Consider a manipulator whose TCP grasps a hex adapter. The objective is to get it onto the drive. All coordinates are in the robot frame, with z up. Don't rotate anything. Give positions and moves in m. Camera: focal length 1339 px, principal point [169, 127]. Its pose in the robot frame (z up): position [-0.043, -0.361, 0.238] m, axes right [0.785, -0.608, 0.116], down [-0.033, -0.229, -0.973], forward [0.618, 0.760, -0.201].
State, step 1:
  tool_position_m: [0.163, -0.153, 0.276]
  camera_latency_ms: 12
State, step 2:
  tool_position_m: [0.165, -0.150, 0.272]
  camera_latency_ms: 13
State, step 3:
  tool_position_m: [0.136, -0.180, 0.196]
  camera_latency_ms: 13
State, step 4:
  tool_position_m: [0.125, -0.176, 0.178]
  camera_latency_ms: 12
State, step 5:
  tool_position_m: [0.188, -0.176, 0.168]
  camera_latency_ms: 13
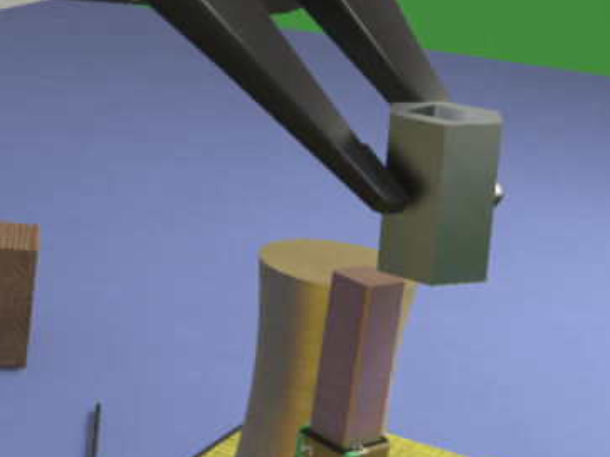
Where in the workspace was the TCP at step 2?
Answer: [0.165, -0.150, 0.272]
